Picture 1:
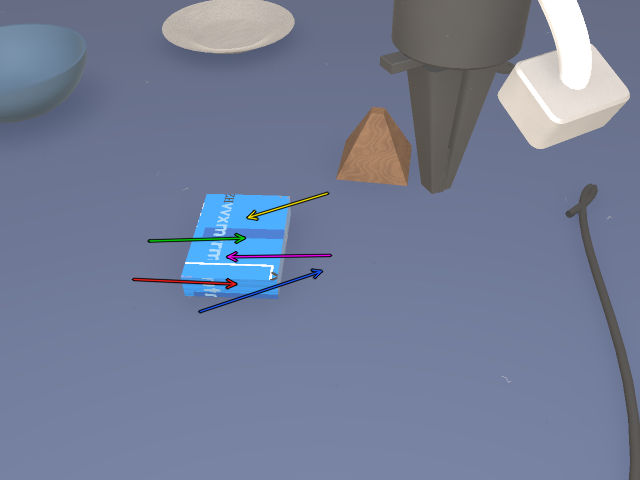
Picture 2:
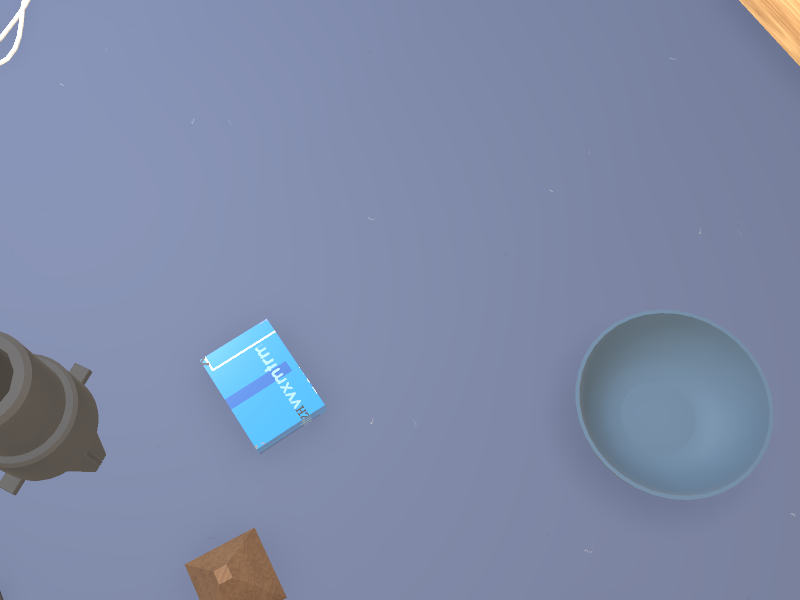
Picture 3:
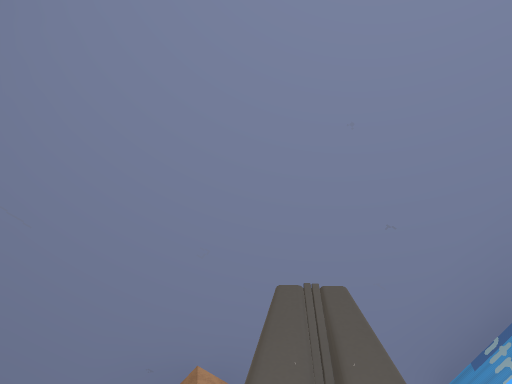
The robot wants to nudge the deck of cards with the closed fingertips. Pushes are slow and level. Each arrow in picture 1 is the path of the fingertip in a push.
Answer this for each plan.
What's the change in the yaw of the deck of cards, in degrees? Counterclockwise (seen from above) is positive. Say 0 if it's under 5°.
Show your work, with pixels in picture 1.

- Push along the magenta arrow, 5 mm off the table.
Center of mass: [240, 243]
Path: [330, 255] to [228, 256]
Looking along the push, its line passes 11 mm left of the center of mass.
Pushing on the left turns it clockwise.
Answer: -30
